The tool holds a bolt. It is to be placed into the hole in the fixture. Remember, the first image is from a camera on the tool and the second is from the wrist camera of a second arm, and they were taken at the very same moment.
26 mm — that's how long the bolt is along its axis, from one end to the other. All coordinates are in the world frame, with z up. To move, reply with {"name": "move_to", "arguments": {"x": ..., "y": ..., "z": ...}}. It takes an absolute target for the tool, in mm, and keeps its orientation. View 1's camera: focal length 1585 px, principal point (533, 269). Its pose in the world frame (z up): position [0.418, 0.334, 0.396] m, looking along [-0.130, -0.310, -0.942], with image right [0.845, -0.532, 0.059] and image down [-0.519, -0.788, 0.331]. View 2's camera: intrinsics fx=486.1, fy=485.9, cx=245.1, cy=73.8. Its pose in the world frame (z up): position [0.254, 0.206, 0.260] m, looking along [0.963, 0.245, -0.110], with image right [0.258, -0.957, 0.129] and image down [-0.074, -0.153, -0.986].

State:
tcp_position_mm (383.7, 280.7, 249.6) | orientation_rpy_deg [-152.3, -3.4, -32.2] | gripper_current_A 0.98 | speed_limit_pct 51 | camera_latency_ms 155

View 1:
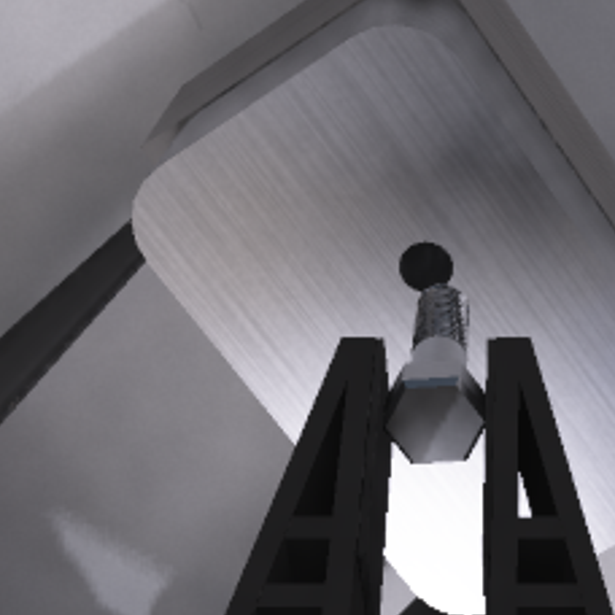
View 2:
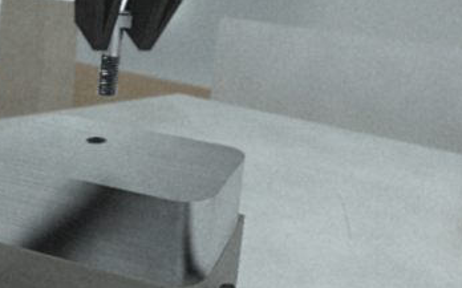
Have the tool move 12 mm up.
{"name": "move_to", "arguments": {"x": 383.7, "y": 280.7, "z": 261.6}}
